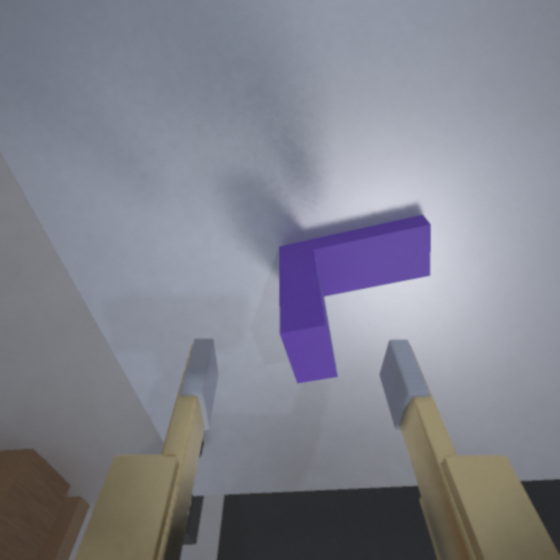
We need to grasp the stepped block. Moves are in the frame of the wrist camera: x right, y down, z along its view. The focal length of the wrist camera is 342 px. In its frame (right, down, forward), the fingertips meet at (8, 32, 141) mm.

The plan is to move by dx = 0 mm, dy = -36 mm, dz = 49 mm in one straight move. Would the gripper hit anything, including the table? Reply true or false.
false

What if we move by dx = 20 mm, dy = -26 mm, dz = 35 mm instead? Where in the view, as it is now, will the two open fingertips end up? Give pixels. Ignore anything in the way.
(268, 292) and (402, 292)

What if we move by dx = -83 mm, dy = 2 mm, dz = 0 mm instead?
(15, 362) and (183, 363)

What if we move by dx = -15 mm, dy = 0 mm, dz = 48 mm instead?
(204, 337) and (329, 338)

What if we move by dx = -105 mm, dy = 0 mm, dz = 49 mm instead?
(43, 337) and (168, 337)

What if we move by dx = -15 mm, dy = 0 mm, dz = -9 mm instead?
(174, 363) and (352, 363)

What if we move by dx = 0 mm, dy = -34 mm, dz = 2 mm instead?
(217, 275) and (382, 276)
